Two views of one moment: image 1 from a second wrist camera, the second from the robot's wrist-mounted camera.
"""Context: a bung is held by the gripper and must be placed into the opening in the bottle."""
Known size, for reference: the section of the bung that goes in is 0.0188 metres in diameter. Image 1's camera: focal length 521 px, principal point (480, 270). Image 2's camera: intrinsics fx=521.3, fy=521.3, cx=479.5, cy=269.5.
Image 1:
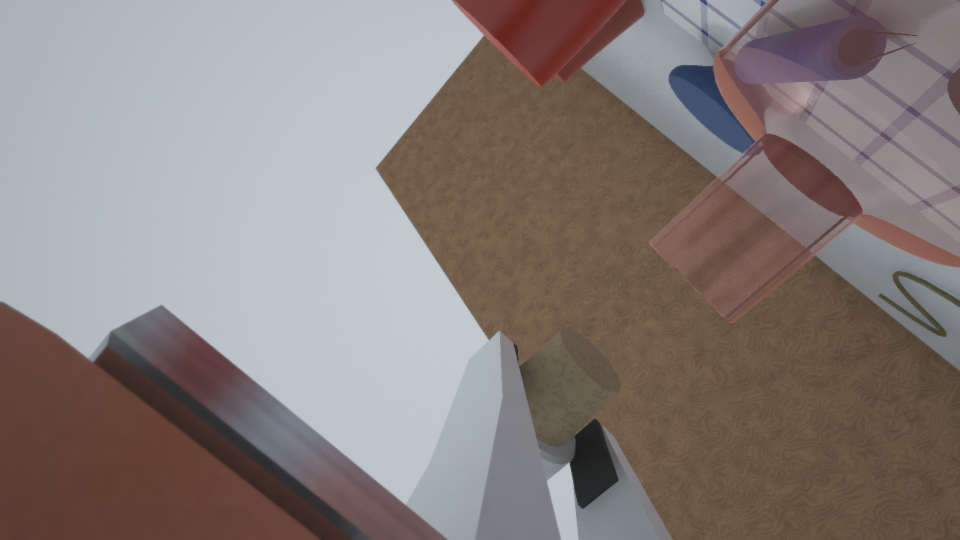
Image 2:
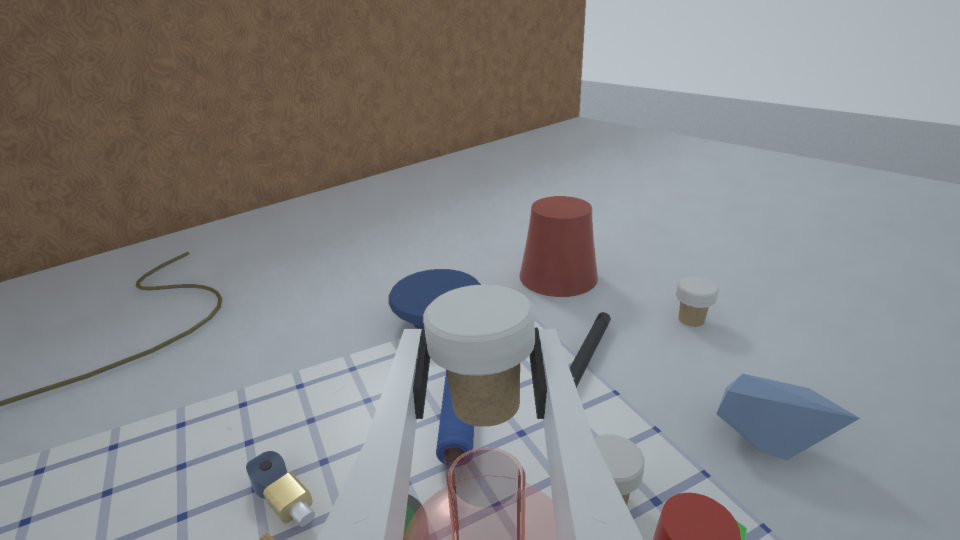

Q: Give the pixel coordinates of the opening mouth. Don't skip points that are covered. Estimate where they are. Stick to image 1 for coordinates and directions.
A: (688, 282)
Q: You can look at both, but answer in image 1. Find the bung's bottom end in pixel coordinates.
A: (590, 359)
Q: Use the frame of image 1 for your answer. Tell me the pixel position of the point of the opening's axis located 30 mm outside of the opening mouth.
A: (579, 379)
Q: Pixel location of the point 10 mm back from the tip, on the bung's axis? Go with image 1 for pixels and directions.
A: (559, 388)
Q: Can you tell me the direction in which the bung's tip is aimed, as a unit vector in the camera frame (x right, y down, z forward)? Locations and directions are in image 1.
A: [0.63, -0.70, -0.35]
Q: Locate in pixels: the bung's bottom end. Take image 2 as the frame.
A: (486, 403)
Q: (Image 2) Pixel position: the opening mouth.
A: (486, 477)
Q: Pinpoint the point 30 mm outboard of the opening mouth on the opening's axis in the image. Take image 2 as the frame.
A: (482, 395)
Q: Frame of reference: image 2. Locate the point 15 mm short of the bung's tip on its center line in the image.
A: (482, 355)
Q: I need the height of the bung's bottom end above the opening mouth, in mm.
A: 26
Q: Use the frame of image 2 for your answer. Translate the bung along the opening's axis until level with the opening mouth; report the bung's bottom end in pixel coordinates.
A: (488, 471)
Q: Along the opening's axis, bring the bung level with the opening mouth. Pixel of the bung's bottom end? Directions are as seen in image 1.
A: (683, 276)
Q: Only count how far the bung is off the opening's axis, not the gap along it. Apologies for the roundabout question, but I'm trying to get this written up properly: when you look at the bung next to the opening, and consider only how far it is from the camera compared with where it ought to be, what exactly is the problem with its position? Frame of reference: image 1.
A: It's too far from the camera
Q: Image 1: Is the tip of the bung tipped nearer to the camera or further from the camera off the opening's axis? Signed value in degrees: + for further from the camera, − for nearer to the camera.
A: -5
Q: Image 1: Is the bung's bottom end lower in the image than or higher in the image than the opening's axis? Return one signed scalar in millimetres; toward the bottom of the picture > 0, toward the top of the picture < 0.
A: -1
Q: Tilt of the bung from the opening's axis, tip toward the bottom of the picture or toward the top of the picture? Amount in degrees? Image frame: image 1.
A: 0 degrees
